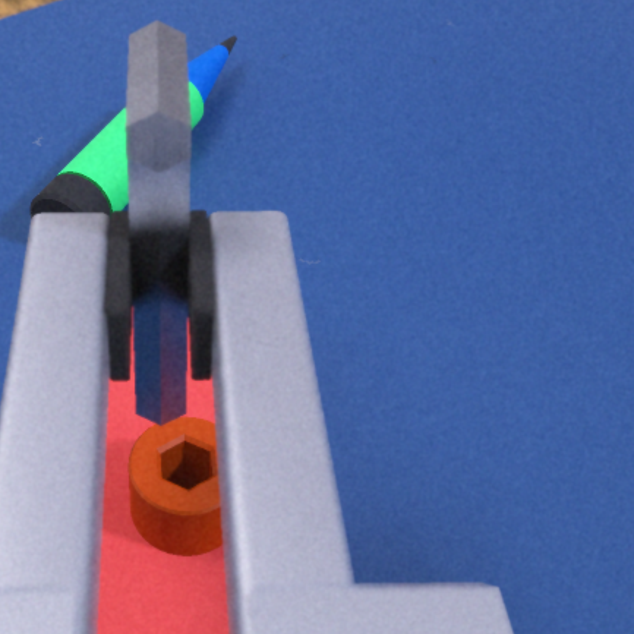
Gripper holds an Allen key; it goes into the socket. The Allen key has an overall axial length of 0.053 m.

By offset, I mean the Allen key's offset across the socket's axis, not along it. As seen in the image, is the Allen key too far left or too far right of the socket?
Too far left
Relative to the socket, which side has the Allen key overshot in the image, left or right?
Left
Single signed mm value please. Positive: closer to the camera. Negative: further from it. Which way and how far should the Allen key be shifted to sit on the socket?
-1.0
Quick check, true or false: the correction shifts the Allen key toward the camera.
False
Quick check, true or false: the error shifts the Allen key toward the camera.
True
